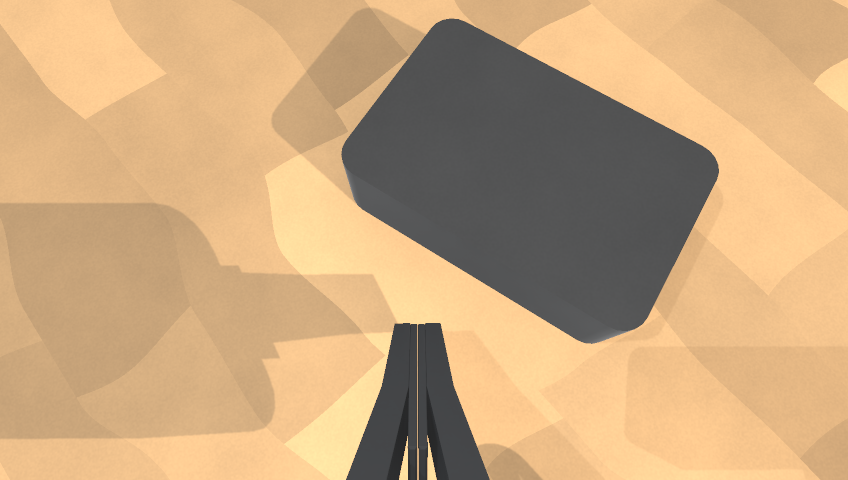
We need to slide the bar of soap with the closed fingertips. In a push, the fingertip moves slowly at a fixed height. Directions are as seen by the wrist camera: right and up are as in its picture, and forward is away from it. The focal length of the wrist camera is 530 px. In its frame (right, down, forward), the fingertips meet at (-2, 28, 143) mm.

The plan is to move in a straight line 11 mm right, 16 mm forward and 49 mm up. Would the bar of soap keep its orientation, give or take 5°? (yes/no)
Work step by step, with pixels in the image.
The push goes from (417, 343) to (454, 170).
In the image, it goes mostly up.
The center of mass is at (520, 180).
The push's line passes left of the center of mass.
Pushing up, left of the center of mass, turns it clockwise.
Answer: no
